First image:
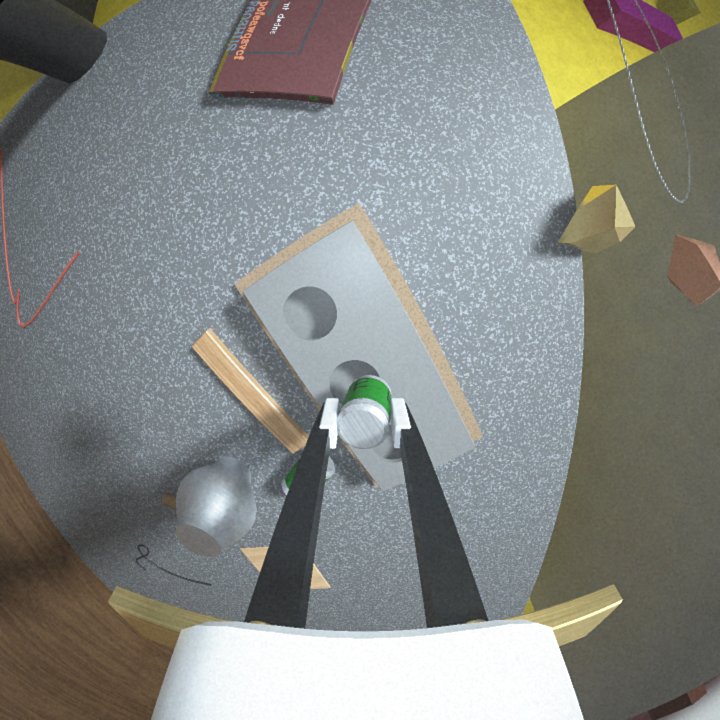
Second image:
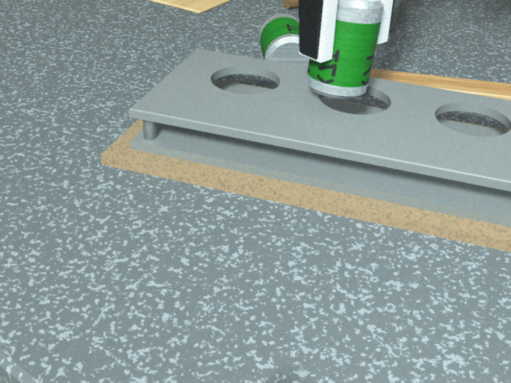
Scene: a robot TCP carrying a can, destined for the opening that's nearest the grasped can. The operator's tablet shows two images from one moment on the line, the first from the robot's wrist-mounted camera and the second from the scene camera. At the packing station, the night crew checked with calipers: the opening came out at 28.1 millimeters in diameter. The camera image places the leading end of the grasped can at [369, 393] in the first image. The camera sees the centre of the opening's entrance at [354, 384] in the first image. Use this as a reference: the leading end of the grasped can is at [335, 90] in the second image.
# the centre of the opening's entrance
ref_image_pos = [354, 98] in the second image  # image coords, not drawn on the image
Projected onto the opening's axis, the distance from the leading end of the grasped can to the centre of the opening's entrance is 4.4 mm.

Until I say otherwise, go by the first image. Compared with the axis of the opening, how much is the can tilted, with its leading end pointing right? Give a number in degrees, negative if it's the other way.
6.6

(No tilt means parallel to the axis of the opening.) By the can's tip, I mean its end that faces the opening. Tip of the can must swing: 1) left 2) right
1

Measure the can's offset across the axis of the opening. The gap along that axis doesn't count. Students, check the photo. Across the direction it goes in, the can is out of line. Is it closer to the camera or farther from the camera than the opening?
Farther

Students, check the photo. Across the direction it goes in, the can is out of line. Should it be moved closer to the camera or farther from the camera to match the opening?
Closer

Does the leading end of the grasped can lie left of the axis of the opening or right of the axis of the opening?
Right

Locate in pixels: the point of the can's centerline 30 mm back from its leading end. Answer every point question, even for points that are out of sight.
[363, 422]

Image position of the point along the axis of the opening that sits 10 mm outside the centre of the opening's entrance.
[354, 392]

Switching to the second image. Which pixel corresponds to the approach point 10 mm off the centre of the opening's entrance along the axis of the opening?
[357, 74]

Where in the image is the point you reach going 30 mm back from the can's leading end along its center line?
[350, 12]

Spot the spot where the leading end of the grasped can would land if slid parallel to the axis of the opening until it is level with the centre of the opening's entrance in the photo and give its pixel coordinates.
[334, 100]

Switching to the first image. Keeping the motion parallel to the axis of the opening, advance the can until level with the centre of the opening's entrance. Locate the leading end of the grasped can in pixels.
[369, 390]

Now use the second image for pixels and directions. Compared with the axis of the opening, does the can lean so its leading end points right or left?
Left

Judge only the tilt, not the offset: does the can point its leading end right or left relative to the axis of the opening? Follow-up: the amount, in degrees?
Left, 3.9 degrees

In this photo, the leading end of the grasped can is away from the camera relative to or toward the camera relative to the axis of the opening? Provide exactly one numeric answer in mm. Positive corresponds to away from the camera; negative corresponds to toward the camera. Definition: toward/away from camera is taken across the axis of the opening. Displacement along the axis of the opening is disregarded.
-4.0
